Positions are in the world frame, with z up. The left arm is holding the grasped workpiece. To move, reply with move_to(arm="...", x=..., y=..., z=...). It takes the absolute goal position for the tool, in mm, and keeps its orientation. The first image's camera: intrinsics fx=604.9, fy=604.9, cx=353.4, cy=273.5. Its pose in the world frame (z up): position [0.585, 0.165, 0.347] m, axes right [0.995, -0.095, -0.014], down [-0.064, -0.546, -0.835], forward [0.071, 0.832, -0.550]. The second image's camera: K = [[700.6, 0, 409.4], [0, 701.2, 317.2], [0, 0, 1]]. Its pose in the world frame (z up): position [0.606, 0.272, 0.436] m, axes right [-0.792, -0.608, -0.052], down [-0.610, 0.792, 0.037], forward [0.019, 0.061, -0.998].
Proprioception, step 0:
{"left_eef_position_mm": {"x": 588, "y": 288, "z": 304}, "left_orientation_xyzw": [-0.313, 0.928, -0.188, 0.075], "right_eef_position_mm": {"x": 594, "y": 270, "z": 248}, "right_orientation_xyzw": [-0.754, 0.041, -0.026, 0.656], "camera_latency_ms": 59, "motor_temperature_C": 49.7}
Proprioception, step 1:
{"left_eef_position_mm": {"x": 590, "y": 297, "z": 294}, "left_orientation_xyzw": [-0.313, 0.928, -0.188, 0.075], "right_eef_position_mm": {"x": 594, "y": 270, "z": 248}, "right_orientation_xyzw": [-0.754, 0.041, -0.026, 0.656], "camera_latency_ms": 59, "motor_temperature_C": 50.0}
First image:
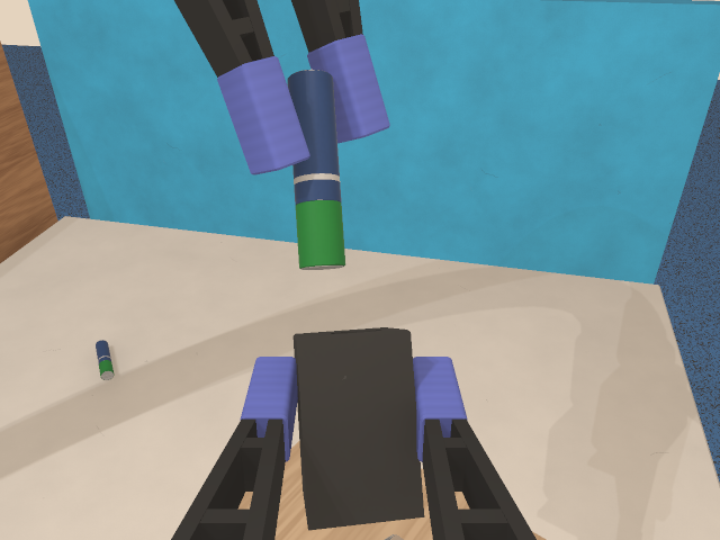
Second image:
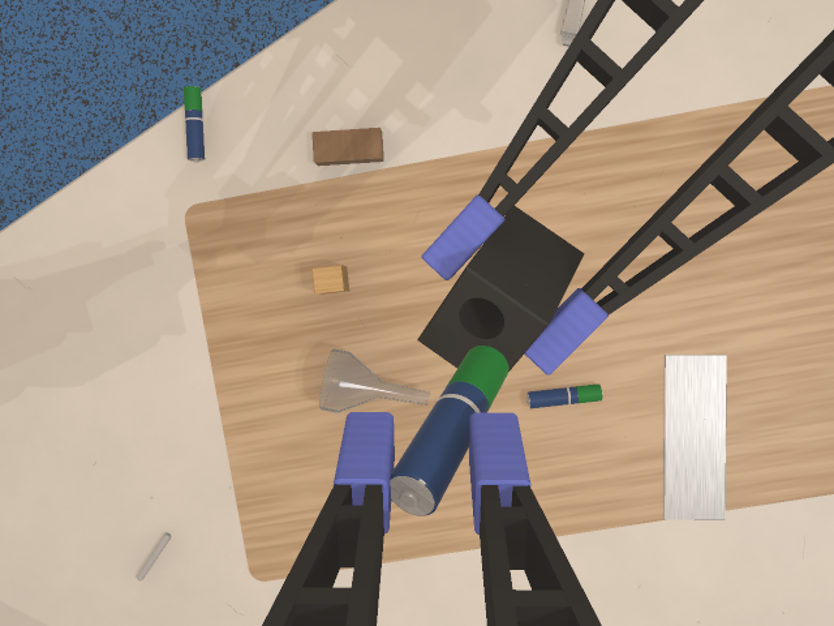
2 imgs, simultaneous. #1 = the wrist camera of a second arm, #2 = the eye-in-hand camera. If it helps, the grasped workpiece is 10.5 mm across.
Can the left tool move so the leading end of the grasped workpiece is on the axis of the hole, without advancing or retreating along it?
move_to(arm="left", x=597, y=299, z=293)
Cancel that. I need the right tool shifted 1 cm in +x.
move_to(arm="right", x=604, y=270, z=248)
